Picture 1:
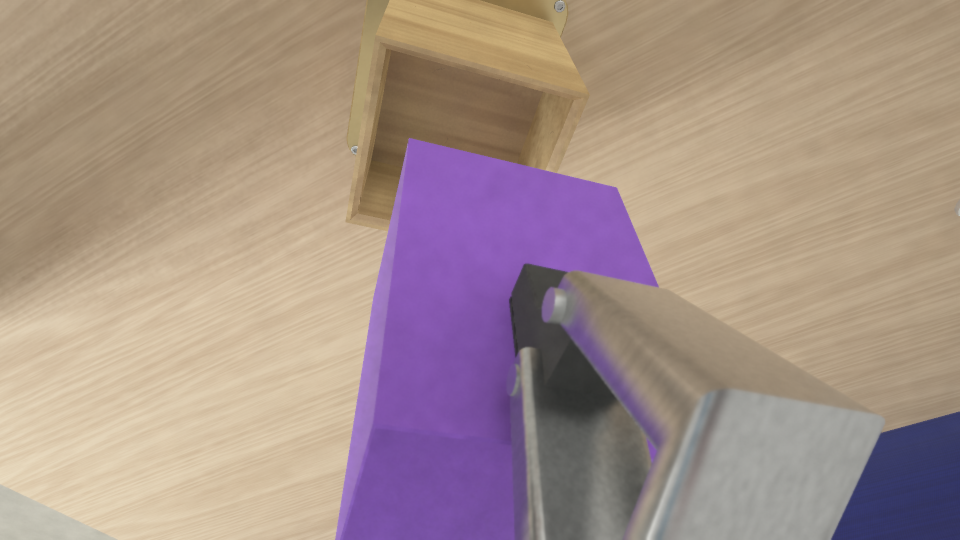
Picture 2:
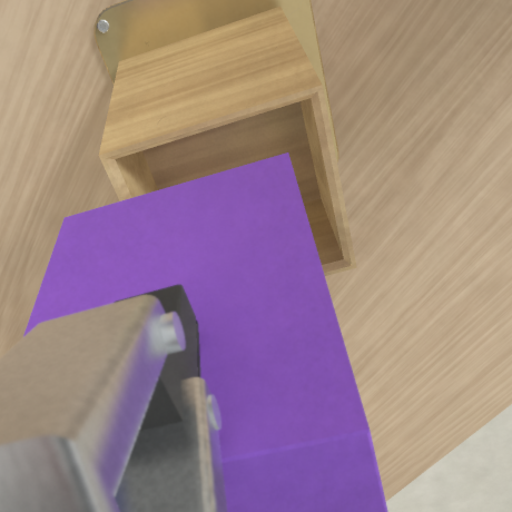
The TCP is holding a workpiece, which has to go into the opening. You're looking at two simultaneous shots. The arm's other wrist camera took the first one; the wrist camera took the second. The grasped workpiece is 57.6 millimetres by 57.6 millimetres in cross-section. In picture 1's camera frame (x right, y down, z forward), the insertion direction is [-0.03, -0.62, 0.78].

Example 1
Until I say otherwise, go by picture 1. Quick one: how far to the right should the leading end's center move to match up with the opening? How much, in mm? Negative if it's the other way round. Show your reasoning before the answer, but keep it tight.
Leading end at [485, 245], opening at [458, 163]
Gap along the axis ≈ 35.1 mm
Pushed straight in, it lands at [481, 185]
Its miss has a component of 22.1 px to the right
Scale that way ≈ 2.92 px/mm
Offset = 22.1 / 2.92 = 7.6 mm
=> -7.6
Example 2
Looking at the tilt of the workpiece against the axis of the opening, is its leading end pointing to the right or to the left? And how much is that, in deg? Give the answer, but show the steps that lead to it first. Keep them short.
Leading end at [485, 245]
50 mm back along its center line: [496, 384]
If it were straight, that would be at [495, 378]
The difference has a component of 0.9 px to the right
At about 4.44 px/mm, that's 0.9 / 4.44 = 0.2 mm
Its tail end leans asin(0.2 / 50) = 0° that way
=> 0°
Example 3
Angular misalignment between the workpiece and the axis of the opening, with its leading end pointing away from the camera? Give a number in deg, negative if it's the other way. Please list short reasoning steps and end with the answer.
If it were straight, the workpiece would be seen about 37° from end-on
It's seen about 39° from end-on
Its tail end leans 39 - 37 = 2° further from the camera, so its leading end points nearer to the camera
=> -2
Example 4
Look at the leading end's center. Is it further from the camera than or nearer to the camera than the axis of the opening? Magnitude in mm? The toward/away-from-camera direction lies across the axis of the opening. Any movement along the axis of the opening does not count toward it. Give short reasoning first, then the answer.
Picture 1: leading end at [485, 245], opening at [458, 163]
Picture 2: leading end at [206, 276], opening at [237, 215]
Let g be the gap along the axis, d the offset away from picture 1's camera, and s the offset to the right in picture 1
s ≈ 7.5 mm
In picture 1 it looks 23.9 mm out along the axis: 0.47 g + 0.88 d - 0.04 s = 23.9
In picture 2 it looks 14.8 mm out along the axis: 0.54 g - 0.76 d + 0.36 s = 14.8
Solving: g = 34.9 mm, d = 8.9 mm
=> 8.9 mm further
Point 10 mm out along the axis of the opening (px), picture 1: [458, 178]
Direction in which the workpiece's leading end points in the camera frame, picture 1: [-0.03, -0.66, 0.75]
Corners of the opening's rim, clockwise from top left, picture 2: [114, 162], [312, 100], [345, 262], [178, 306]
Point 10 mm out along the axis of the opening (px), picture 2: [240, 233]
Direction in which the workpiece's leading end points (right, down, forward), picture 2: [0.00, -0.60, 0.80]
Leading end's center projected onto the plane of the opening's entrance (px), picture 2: [202, 208]
